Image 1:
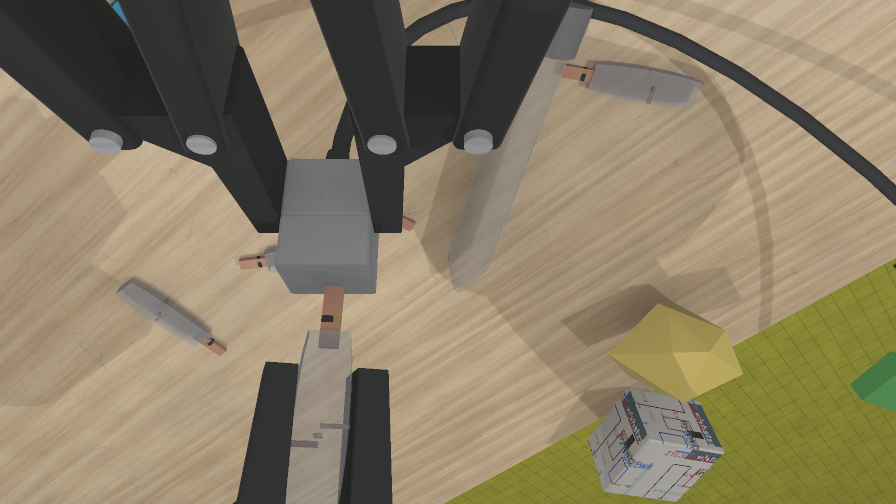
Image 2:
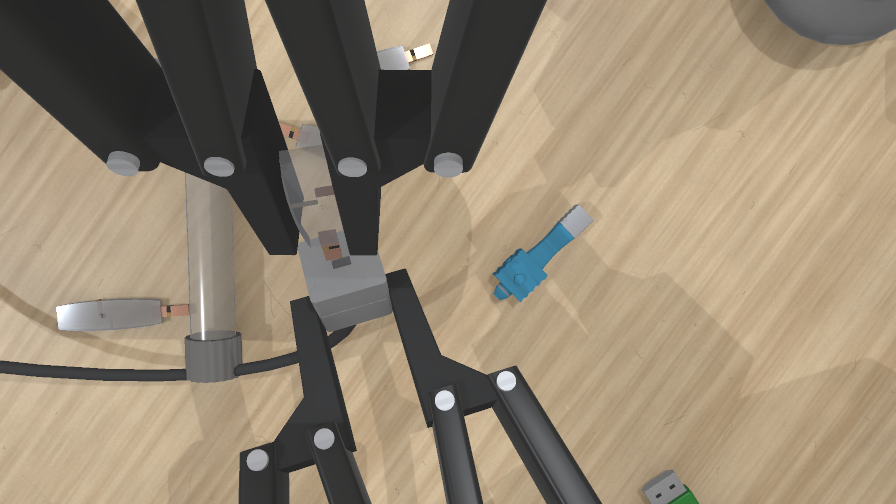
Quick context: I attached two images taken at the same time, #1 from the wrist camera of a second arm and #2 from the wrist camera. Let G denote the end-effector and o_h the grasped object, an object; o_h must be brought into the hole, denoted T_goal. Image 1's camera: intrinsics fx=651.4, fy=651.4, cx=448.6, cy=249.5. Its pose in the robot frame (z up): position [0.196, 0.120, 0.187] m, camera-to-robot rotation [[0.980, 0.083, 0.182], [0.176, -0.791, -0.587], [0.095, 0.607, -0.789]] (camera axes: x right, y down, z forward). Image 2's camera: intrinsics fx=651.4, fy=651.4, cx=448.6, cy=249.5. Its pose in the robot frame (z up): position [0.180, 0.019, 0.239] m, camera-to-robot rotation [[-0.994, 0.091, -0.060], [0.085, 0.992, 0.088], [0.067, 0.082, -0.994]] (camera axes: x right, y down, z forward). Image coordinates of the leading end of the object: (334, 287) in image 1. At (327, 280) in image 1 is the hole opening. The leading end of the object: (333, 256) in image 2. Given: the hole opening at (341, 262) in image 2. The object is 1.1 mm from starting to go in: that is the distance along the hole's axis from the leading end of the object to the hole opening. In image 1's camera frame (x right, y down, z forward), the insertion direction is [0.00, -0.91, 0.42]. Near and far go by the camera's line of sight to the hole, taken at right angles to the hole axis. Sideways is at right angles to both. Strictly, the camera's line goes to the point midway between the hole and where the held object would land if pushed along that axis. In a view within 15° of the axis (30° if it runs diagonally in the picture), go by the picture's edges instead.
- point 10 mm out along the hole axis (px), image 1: (323, 327)
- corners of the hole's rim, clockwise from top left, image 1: (315, 277), (337, 277), (339, 282), (318, 282)
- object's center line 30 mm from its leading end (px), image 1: (318, 439)
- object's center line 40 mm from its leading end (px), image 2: (308, 169)
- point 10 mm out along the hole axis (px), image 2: (335, 245)
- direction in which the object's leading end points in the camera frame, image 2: [-0.05, 0.40, 0.92]
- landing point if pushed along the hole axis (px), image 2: (334, 258)
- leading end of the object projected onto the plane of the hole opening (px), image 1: (335, 282)
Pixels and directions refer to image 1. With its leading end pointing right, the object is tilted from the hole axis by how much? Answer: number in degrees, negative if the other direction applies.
2
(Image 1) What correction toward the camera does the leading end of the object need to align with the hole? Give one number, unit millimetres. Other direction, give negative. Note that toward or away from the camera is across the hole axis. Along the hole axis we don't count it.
1
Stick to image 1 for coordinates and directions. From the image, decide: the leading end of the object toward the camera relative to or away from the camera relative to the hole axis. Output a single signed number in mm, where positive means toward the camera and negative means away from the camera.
-1
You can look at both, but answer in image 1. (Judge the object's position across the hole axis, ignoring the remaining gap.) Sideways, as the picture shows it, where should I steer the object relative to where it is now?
Further left
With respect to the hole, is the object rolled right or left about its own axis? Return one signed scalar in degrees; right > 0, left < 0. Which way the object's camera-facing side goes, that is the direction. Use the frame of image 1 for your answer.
6
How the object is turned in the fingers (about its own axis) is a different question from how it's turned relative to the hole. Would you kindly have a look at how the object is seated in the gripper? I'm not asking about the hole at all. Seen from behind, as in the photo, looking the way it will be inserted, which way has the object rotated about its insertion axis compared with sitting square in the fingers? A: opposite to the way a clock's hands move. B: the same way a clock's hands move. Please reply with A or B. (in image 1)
A
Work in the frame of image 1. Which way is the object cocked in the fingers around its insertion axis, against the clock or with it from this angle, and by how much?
Against the clock, 12°
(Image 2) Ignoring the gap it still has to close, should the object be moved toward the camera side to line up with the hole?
Yes
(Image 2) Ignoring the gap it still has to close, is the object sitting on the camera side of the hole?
No
